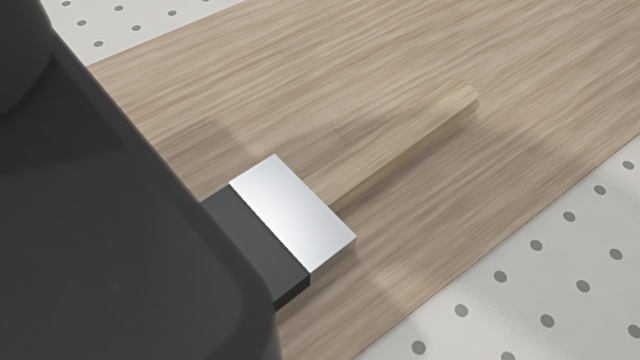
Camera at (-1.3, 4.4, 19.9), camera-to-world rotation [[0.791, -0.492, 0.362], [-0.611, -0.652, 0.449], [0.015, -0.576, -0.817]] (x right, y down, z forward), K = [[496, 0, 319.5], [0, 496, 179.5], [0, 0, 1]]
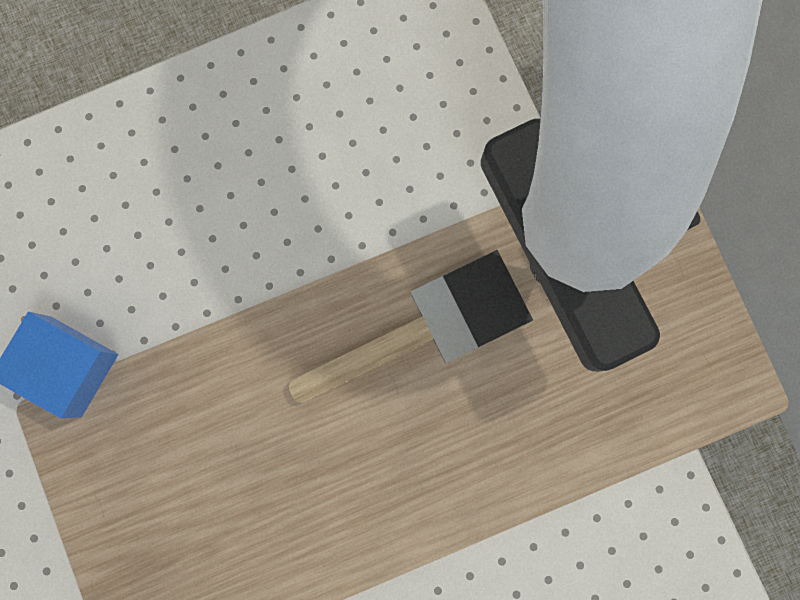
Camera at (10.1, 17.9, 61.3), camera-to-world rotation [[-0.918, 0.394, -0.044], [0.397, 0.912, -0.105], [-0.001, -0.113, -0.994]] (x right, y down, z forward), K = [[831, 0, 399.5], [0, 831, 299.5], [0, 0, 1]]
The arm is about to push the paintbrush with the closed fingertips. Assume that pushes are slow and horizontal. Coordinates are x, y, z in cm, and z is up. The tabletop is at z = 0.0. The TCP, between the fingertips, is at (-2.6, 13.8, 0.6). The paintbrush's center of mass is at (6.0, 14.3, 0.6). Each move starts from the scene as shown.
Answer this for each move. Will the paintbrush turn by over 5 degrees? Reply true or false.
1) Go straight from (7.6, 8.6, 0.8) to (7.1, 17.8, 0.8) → true
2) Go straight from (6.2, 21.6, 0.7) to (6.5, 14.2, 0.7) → true
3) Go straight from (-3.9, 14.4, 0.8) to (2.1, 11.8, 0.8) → true
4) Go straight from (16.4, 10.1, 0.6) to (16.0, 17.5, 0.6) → true
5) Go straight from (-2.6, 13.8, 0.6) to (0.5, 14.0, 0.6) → false
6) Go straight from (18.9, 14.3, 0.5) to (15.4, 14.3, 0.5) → false
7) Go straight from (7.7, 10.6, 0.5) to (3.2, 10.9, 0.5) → false
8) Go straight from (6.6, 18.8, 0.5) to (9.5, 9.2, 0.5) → true
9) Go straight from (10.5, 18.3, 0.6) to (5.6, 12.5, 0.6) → true
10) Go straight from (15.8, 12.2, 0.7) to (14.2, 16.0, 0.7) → true
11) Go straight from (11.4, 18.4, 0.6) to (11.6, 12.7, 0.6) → true
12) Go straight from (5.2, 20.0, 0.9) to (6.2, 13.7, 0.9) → false
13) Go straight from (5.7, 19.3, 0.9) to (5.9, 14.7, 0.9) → false
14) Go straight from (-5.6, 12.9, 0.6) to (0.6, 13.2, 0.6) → false
